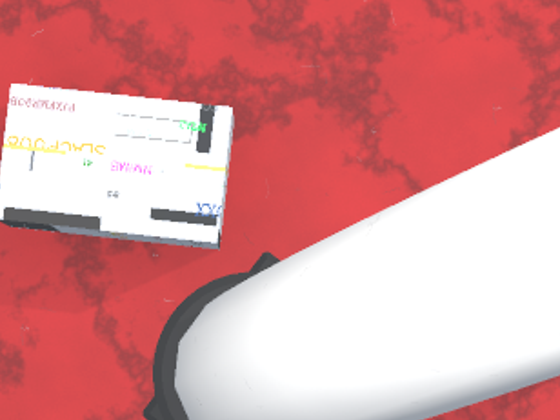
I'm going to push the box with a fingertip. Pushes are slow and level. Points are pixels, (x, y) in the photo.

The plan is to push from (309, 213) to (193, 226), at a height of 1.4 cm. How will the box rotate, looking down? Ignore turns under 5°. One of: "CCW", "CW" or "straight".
CW
